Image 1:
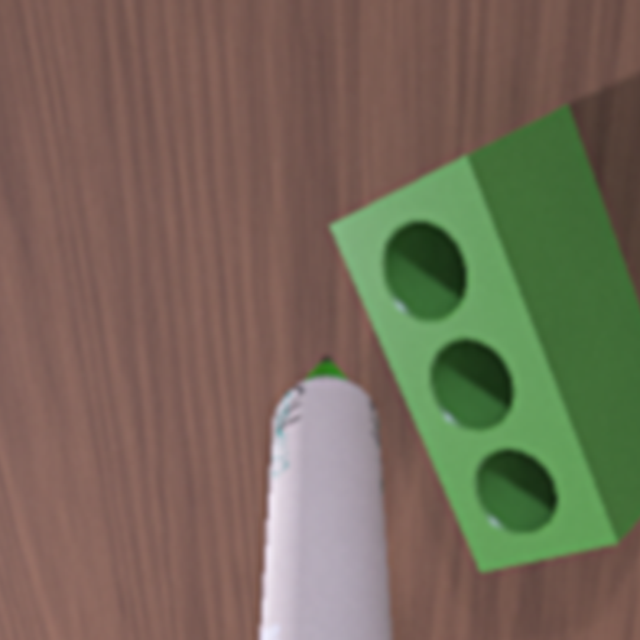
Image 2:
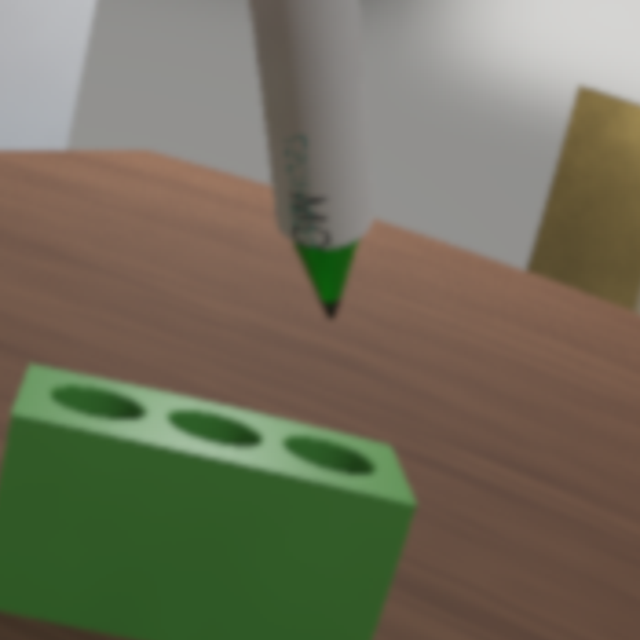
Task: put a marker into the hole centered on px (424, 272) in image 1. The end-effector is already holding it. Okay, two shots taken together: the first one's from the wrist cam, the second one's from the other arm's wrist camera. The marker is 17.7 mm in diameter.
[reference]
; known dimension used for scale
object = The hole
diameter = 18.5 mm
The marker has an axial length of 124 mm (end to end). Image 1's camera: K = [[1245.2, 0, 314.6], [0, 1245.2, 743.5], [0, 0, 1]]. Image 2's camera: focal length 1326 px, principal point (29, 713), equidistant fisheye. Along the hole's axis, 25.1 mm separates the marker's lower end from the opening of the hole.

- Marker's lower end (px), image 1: (326, 360)
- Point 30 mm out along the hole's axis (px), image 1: (335, 325)
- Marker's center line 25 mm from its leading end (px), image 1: (326, 427)
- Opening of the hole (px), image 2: (329, 454)
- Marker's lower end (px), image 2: (331, 316)
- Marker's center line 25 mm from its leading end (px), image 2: (323, 216)
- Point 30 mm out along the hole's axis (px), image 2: (370, 310)
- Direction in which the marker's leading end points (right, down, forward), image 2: [0.21, 0.52, 0.83]
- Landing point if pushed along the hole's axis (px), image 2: (299, 433)
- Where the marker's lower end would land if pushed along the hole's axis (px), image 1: (398, 315)

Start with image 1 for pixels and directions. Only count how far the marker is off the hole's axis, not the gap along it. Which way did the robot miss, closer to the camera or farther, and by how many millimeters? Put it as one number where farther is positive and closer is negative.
+10.0 mm

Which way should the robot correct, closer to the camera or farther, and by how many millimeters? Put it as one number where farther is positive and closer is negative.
-10.0 mm

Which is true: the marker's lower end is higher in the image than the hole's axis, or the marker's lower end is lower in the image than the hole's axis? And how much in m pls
0.0043 m lower

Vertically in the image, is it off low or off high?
Low

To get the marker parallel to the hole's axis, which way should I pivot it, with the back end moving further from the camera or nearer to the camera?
Further

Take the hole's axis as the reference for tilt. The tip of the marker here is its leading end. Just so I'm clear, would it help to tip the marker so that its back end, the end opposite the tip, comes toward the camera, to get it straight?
No

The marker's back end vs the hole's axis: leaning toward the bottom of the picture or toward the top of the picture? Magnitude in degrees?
21.7 degrees down

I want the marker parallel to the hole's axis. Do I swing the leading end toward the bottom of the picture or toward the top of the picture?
Down

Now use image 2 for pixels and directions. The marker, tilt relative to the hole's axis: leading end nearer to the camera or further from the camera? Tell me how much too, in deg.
32.2 degrees further
